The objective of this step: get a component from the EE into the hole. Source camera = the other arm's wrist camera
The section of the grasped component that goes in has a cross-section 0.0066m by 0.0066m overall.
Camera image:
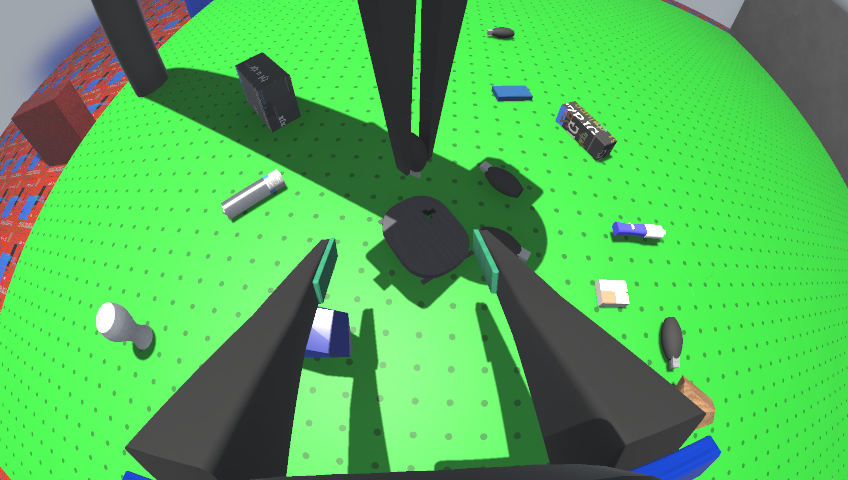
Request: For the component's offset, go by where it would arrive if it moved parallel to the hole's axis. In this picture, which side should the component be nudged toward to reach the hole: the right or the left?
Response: It should be nudged toward the right.
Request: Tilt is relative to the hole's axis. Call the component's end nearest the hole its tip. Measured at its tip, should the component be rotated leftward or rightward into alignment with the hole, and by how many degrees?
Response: Leftward, 8°
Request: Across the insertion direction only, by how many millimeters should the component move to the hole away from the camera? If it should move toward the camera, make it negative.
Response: -14.6 mm
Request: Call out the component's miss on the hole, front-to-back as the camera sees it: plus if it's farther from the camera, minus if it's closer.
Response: +14.6 mm
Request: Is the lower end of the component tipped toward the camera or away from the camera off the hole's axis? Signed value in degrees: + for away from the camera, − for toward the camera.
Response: +7
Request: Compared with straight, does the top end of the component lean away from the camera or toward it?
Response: toward
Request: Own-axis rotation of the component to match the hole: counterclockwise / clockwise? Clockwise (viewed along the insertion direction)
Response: clockwise
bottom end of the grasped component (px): (417, 172)
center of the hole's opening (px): (430, 212)
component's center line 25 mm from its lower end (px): (411, 148)
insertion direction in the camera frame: [-0.04, 0.50, 0.86]
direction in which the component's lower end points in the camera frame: [0.11, 0.39, 0.91]
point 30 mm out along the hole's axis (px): (432, 184)
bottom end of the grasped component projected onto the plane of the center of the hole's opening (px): (416, 194)
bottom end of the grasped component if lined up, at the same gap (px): (431, 191)
